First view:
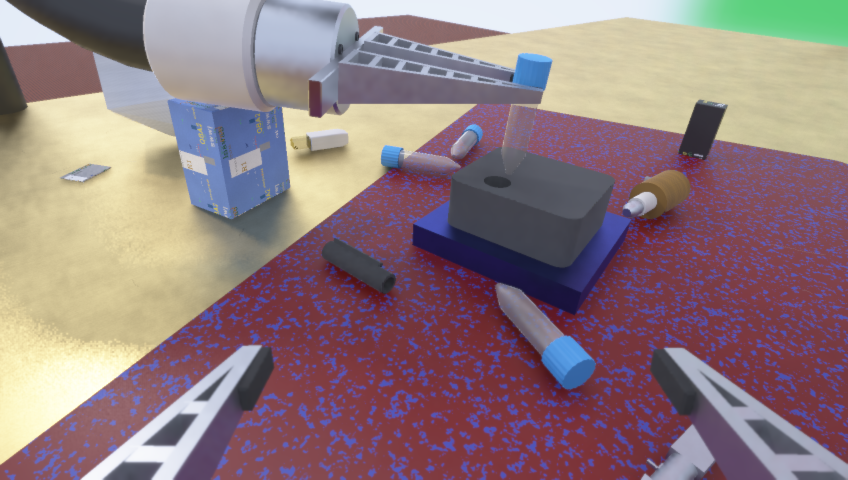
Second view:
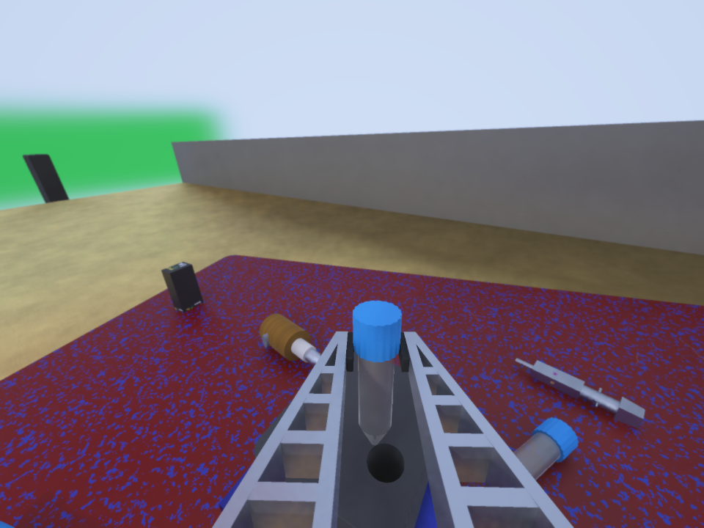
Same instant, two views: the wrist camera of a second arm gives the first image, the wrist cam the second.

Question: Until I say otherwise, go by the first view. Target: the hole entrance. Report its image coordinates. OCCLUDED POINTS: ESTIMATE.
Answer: (497, 181)
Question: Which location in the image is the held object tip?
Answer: (508, 173)
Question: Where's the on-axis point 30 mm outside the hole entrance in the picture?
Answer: (504, 132)
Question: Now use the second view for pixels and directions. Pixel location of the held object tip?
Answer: (374, 441)
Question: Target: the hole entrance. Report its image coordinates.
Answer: (385, 461)
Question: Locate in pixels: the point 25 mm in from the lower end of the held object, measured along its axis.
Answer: (375, 398)
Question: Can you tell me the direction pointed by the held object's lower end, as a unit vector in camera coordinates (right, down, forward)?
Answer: [0.02, 0.93, 0.37]
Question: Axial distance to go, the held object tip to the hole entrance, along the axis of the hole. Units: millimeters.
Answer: 4 mm
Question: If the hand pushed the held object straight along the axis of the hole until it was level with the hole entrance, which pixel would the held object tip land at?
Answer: (374, 447)
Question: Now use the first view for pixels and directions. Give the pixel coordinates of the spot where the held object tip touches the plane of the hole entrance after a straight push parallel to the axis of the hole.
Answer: (507, 179)
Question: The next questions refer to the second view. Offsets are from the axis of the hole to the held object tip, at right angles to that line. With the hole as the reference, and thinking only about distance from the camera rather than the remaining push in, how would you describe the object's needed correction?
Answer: Closer to the camera
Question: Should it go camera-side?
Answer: Yes.
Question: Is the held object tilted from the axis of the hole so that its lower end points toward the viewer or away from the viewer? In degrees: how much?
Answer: 3 deg toward
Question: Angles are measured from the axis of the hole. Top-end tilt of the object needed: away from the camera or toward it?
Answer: The top end needs tilting 3° toward the camera.
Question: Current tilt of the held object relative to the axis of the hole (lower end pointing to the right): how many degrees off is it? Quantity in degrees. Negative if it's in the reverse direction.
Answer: -1
